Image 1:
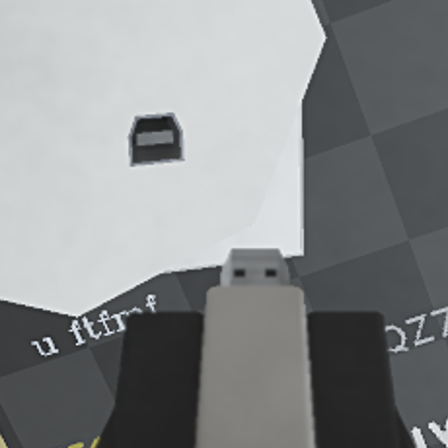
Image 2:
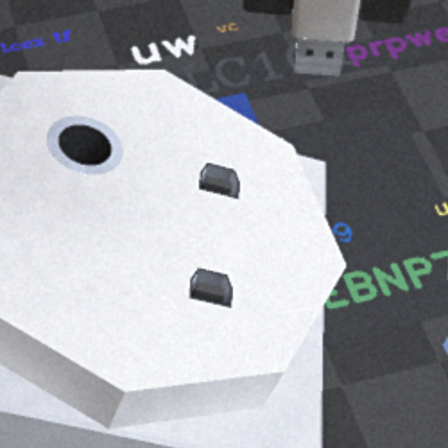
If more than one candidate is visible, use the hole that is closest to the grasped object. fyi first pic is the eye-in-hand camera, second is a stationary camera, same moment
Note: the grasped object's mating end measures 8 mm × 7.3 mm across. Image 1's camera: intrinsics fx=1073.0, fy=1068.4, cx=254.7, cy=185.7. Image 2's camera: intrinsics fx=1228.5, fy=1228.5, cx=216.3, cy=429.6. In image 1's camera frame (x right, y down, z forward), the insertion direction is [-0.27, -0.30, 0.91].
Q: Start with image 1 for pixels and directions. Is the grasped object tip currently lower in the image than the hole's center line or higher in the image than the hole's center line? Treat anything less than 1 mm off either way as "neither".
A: higher
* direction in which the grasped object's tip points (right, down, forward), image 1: [0.00, -0.48, 0.87]
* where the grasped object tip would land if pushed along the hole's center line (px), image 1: (155, 132)
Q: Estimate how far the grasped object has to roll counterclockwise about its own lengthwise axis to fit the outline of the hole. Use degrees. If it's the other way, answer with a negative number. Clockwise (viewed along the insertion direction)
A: 0
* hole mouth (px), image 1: (155, 139)
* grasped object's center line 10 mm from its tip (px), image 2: (323, 19)
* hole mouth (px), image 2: (211, 287)
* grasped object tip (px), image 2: (318, 58)
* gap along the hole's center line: 66 mm
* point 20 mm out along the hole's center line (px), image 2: (239, 229)
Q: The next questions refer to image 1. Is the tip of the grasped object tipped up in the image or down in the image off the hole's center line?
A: up
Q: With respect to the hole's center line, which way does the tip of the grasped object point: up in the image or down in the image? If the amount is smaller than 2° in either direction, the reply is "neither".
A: up
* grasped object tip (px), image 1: (255, 272)
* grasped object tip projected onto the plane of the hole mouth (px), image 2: (211, 282)
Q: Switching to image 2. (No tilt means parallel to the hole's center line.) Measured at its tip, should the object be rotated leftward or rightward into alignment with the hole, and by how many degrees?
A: Leftward, 12°
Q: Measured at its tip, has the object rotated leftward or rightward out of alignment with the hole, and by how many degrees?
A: Rightward, 12°
